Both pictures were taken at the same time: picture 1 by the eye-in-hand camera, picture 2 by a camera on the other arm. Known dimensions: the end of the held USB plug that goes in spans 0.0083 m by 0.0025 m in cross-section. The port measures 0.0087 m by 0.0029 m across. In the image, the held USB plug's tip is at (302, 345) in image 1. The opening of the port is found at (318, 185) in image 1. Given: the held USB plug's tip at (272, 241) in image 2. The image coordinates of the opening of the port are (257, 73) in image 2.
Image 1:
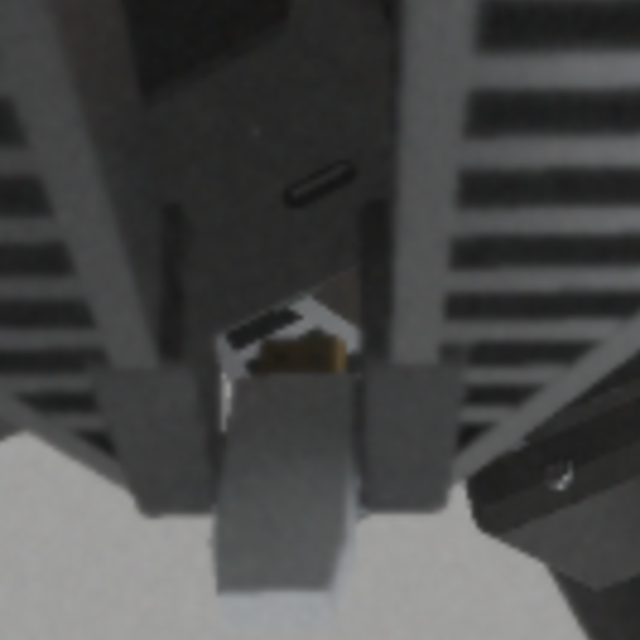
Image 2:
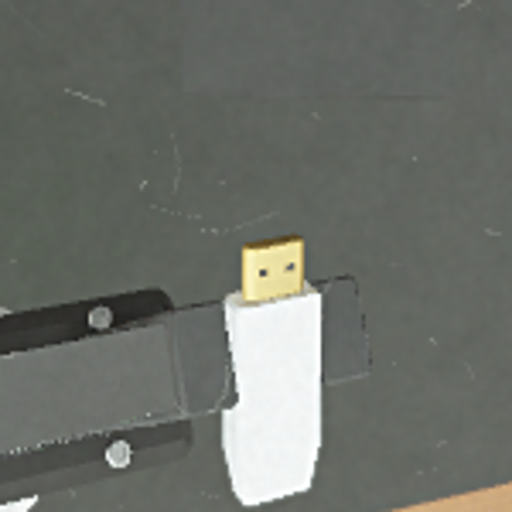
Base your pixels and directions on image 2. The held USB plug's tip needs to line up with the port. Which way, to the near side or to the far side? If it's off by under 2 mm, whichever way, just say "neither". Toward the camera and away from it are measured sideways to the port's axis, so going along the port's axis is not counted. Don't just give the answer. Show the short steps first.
Image 2: leading end at (272, 241), port at (257, 73)
Image 1: leading end at (302, 345), port at (318, 185)
Let g be the gap along the axis, d the offset away from image 2's camera, and s the offset to the right in image 2
s ≈ 1.9 mm
In image 2 it looks 21.0 mm out along the axis: 0.96 g - 0.28 d = 21.0
In image 1 it looks 0.1 mm across the axis (right is positive): -0.57 d - 0.82 s = 0.1
Solving: g = 21.0 mm, d = -2.9 mm
Answer: Far side
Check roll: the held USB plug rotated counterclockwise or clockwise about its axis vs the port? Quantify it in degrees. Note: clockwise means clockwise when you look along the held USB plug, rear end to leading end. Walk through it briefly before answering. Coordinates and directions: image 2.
Across its leading end, its midline runs from (243, 247) to (302, 235)
Matched to the port, that would run from (240, 240) to (305, 241)
So it's rolled about 29° clockwise
Answer: 29 degrees clockwise
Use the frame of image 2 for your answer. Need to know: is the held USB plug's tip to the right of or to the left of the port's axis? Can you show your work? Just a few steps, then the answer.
Leading end at (272, 241), port at (257, 73)
Gap along the axis ≈ 21.0 mm
Pushed straight in, it lands at (273, 80)
Its miss has a component of 15.6 px right
Scale that way ≈ 7.99 px/mm
Offset = 15.6 / 7.99 = 2.0 mm
Answer: Right
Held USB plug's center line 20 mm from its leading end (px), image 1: (288, 494)
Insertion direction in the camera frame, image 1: [0.05, -0.65, 0.76]
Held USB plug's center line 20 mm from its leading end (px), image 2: (272, 391)
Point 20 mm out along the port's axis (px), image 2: (257, 224)
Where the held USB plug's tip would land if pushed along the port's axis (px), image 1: (316, 214)
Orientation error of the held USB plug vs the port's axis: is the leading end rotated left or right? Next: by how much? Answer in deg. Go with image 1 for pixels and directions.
0 degrees
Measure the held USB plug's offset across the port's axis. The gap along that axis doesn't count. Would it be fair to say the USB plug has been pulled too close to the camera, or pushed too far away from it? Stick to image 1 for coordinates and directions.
pushed
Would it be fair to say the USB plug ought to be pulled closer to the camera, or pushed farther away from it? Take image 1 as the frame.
pulled
